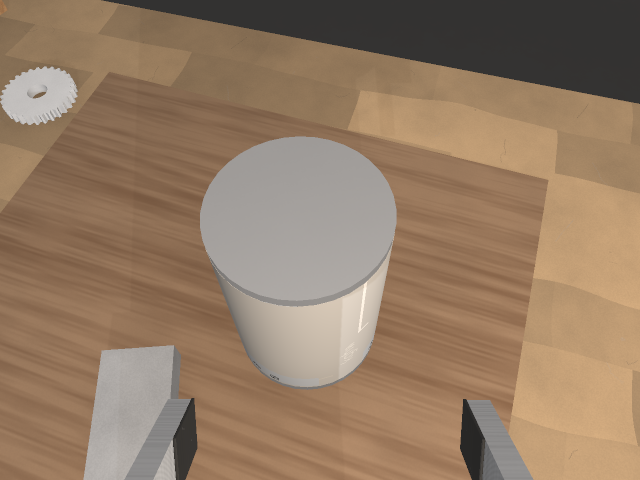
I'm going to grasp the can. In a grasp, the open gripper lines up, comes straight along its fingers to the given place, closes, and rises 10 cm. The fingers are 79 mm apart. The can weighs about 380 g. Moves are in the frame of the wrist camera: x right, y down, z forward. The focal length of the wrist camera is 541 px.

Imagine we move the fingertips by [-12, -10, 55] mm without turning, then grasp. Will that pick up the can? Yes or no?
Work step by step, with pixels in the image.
Open fingertips: [197, 352] and [394, 352]
Their height above the table: 71 mm
Way in: clear.
The fingers overlap it by 2 mm from their tips.
They only catch its edge, so the first finger pushes it aside.
Answer: No
